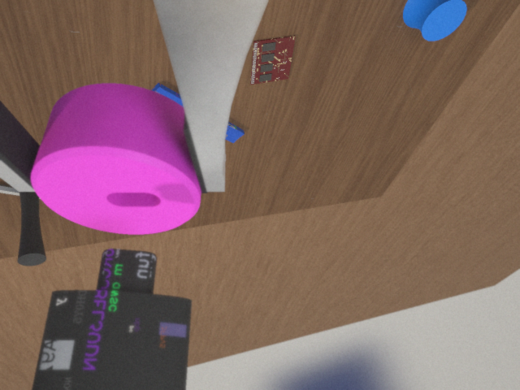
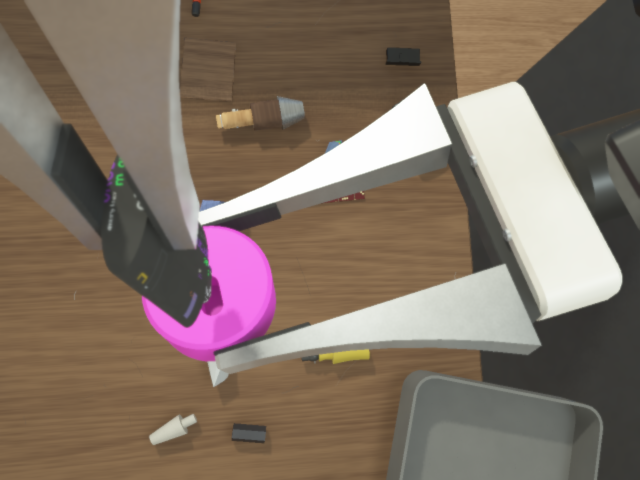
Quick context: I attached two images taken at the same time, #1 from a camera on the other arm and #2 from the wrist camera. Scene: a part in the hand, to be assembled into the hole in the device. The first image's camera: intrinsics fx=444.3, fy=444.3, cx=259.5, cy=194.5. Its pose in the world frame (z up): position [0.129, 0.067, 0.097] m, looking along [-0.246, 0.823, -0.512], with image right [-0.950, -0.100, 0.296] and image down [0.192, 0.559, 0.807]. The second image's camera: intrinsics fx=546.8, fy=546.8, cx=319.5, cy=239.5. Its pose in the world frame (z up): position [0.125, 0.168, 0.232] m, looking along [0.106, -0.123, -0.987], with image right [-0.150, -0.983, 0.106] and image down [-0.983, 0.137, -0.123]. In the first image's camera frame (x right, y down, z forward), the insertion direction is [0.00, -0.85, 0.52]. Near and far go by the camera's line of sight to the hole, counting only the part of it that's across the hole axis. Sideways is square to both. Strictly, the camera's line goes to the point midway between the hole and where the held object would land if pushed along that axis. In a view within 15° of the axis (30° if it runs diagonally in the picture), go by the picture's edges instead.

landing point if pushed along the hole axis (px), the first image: (139, 200)
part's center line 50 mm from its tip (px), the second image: (151, 228)
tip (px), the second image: (201, 283)
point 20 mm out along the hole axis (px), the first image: (123, 258)
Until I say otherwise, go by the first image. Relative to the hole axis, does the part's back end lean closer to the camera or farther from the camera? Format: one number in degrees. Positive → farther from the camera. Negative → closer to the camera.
4.8
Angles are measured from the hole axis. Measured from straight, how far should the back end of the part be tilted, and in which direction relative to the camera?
4.8°, toward the camera
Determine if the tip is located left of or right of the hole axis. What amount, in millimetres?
right, 2 mm
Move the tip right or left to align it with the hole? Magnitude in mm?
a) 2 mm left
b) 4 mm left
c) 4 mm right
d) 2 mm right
a
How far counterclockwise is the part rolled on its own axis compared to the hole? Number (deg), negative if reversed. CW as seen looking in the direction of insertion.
-15.1
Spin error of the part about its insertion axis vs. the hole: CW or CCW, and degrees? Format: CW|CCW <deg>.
CW 15.1
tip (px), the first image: (130, 253)
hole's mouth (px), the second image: (210, 295)
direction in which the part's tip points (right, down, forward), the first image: [0.00, -0.90, 0.44]
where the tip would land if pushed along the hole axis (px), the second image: (210, 299)
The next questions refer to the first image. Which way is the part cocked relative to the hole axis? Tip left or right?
left
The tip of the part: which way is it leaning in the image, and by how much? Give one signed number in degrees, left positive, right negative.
1.6°
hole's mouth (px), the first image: (133, 199)
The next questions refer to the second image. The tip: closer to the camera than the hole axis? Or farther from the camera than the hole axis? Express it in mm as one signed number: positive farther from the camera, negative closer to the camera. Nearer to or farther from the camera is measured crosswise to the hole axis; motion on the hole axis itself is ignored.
-2
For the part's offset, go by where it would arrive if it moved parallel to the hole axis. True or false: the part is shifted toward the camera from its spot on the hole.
True
